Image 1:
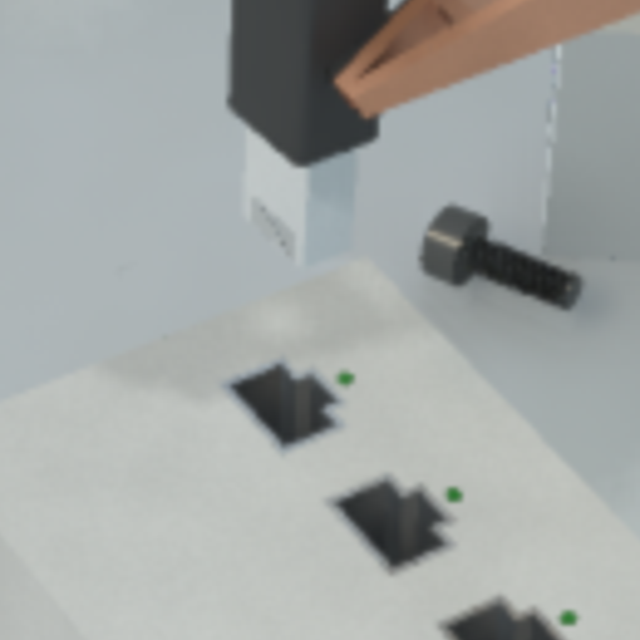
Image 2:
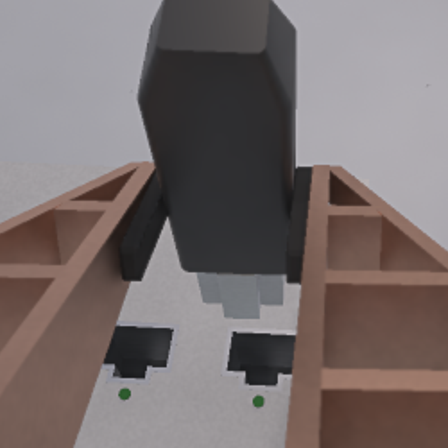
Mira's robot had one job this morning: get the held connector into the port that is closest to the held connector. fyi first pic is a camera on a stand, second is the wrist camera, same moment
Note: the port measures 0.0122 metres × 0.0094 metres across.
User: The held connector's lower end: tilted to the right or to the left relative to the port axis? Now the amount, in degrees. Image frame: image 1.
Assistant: 1° left
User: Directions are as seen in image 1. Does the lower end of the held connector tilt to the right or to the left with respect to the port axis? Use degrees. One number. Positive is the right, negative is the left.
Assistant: -1
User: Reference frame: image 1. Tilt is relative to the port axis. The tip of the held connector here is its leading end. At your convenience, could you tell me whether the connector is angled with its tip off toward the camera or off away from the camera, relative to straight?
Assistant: Toward
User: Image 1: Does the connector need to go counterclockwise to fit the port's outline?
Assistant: No
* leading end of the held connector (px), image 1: (296, 234)
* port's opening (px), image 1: (282, 405)
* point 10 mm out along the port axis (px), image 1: (284, 341)
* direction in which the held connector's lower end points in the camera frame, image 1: [-0.08, 0.79, 0.61]
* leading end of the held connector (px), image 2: (245, 284)
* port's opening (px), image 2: (264, 353)
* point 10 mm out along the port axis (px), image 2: (260, 328)
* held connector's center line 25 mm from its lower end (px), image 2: (235, 197)
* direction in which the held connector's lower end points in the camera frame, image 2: [-0.05, 0.57, 0.82]
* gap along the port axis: 26.6 mm
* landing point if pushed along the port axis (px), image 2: (258, 355)
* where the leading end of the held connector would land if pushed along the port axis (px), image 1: (290, 409)
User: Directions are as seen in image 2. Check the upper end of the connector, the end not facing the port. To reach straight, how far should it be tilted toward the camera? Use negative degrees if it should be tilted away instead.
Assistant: -3°
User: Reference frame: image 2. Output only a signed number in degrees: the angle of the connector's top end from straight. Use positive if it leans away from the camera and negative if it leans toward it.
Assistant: -3
